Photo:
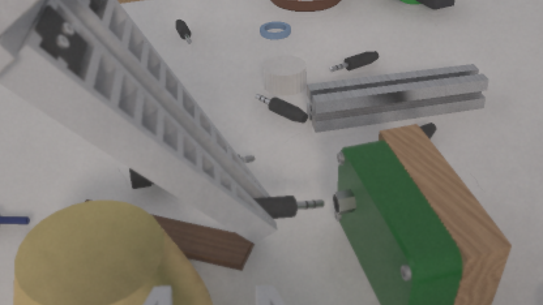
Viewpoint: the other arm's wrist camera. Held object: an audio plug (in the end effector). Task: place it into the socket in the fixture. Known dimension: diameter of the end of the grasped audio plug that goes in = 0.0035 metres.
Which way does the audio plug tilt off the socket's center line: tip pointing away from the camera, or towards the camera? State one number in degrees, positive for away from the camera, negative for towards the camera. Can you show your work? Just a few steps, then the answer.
If it were straight, the audio plug would be seen about 76° from end-on
It's seen about 61° from end-on
Its back end leans 76 - 61 = 15° towards the camera, so its tip points away from the camera
=> 15

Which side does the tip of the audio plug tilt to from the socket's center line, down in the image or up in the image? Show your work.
Tip at (323, 203)
20 mm back along its center line: (278, 207)
If it were straight, that would be at (275, 213)
The difference has a component of 4.9 px up in the image
At about 2.5 px/mm, that's 4.9 / 2.5 = 2.0 mm
Its back end leans asin(2.0 / 20) = 6° that way, so its tip points down in the image
=> Down

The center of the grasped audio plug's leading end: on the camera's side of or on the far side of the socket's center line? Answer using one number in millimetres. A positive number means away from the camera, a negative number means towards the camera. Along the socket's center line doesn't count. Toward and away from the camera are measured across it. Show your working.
Tip at (323, 203), socket at (336, 203)
Gap along the axis ≈ 5.4 mm
Pushed straight in, it lands at (335, 201)
Its miss has a component of 0.1 px away from the camera
Scale that way ≈ 0.65 px/mm
Offset = 0.1 / 0.65 = 0.2 mm
=> 0.2

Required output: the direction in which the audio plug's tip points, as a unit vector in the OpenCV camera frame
[0.93, -0.02, 0.38]

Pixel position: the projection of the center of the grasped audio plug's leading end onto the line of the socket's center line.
(323, 206)
